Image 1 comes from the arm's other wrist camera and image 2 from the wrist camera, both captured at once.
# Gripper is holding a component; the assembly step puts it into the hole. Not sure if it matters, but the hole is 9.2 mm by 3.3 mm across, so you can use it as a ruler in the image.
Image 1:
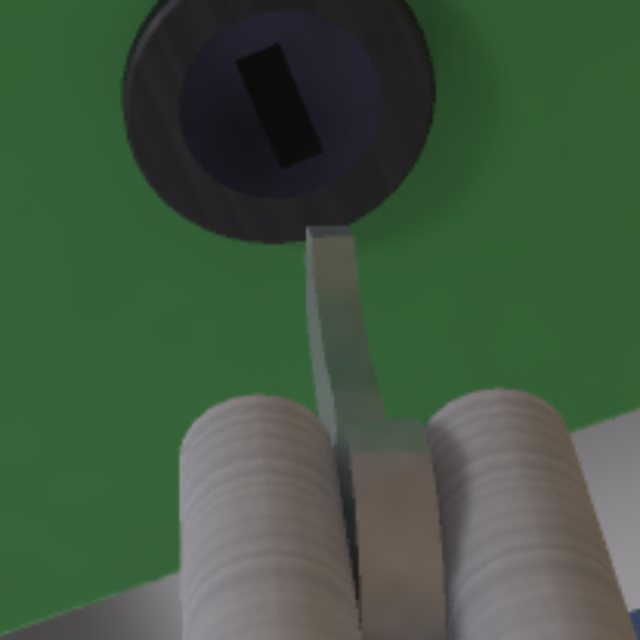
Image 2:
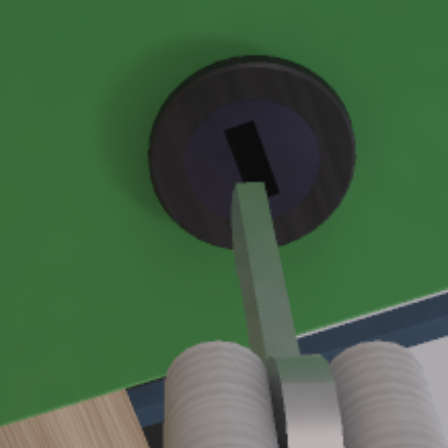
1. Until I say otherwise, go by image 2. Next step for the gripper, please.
Swing the component's back end 2° to the left and 2° nearer to the camera, pivoting on its tip. Twist it 21° anticlockwise, as seen from its back end. Shift the component 1.2 mm to the right and 2.9 mm further from the camera. Then slide it straight in.
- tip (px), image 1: [325, 242]
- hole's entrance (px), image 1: [279, 107]
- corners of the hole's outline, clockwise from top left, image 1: [234, 60], [279, 42], [324, 152], [280, 169]
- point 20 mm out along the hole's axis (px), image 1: [307, 236]
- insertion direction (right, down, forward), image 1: [-0.02, -0.54, 0.84]
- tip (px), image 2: [245, 206]
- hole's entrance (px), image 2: [252, 162]
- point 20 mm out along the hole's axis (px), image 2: [263, 252]
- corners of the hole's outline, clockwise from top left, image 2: [223, 130], [253, 120], [280, 193], [251, 202]
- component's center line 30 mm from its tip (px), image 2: [278, 390]
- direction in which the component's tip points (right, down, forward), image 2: [-0.02, -0.58, 0.81]
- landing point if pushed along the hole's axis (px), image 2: [237, 138]
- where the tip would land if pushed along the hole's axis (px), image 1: [302, 140]

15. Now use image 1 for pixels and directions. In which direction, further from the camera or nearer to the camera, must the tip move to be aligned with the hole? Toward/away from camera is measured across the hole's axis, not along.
nearer

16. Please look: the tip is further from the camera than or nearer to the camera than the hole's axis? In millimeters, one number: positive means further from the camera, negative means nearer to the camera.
3.0

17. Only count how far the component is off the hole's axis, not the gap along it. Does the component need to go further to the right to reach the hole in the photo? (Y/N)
N
